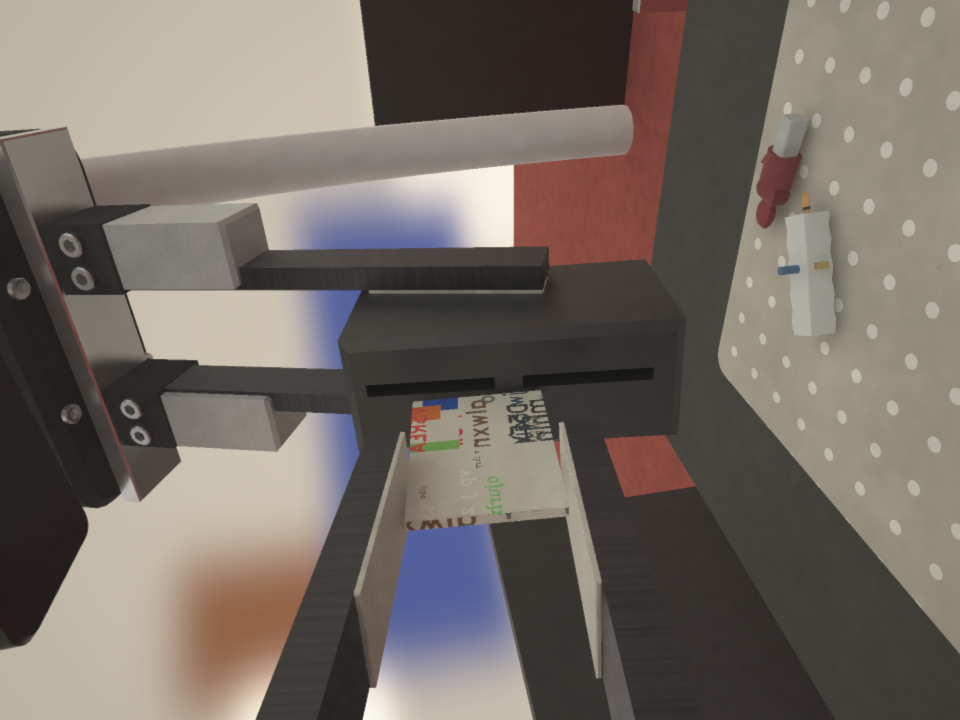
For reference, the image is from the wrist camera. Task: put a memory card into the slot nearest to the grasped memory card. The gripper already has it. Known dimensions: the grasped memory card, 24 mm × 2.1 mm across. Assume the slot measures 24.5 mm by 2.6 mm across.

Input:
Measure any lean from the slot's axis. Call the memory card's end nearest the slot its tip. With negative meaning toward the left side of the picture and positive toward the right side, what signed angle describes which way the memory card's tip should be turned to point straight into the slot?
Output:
+4°
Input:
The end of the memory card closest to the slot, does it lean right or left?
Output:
It leans left.
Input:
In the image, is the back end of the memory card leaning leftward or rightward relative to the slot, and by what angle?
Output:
Rightward, 4°
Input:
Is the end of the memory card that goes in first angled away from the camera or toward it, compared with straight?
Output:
toward
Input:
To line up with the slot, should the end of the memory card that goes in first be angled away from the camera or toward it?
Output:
away
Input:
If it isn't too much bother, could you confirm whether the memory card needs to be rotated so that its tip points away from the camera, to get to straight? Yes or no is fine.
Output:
Yes
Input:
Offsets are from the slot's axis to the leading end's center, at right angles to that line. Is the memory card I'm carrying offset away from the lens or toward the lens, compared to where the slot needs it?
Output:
It's offset away from the lens.
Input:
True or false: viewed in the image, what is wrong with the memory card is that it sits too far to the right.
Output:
True
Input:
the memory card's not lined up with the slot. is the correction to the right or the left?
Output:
to the left
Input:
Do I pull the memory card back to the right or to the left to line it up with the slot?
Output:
left
